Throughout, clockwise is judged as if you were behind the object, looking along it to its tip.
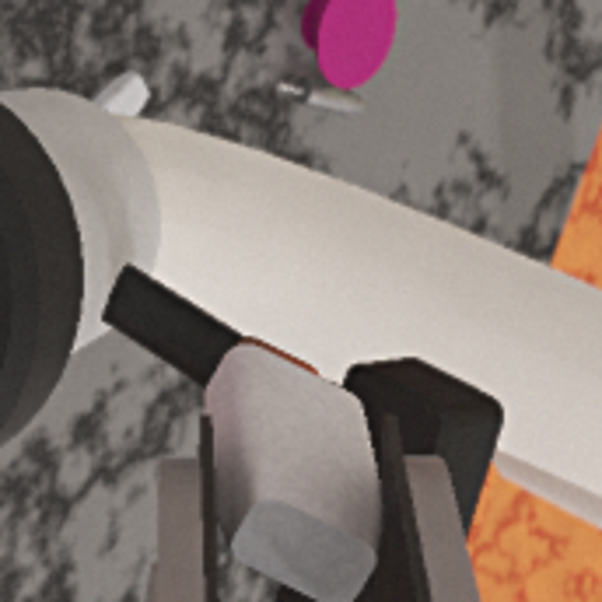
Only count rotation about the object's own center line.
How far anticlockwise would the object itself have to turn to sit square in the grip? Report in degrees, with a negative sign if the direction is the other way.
28

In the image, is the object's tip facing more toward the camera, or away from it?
away
